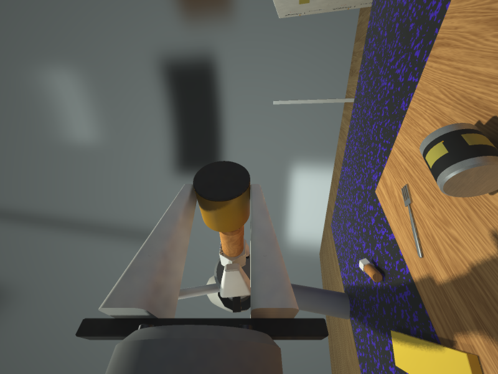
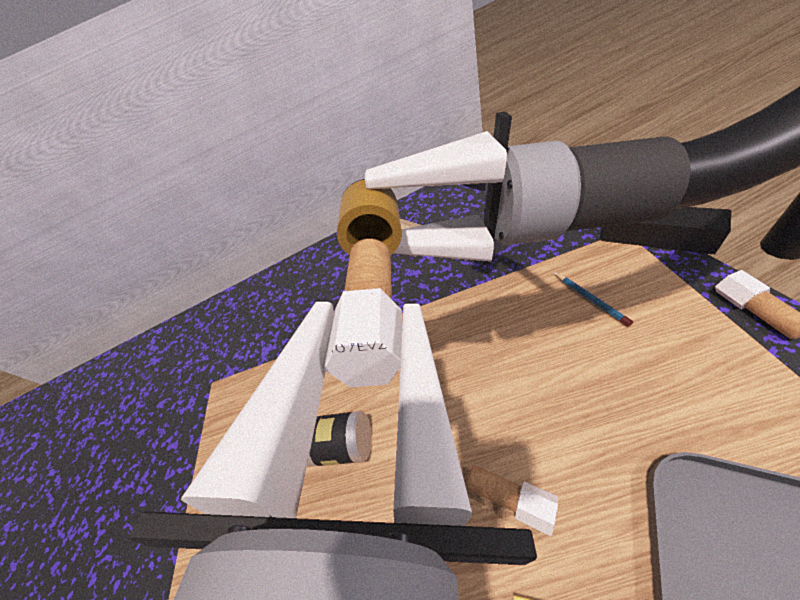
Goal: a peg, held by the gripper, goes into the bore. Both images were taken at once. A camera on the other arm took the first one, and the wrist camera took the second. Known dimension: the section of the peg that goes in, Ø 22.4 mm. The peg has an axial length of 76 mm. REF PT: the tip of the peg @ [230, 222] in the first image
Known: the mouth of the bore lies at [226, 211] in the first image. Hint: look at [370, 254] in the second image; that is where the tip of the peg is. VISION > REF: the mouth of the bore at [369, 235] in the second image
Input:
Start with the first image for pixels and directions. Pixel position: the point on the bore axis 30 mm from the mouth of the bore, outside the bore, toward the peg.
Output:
[229, 231]
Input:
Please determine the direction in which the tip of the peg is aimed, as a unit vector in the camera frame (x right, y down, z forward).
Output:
[0.02, -0.67, -0.74]
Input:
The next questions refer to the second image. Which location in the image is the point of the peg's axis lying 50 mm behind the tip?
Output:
[366, 318]
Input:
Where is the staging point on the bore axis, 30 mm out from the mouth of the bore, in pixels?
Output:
[370, 265]
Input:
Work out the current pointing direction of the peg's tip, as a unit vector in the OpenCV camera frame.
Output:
[-0.03, -0.67, 0.74]
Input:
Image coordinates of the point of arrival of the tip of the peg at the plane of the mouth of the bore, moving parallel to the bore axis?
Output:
[370, 239]
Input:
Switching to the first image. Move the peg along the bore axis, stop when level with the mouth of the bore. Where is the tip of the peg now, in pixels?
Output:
[229, 211]
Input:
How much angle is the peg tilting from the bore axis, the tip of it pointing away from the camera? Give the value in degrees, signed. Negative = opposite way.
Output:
-3
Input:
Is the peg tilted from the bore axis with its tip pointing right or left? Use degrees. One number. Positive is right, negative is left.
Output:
+1
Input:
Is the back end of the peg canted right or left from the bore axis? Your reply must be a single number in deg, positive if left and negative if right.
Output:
+1
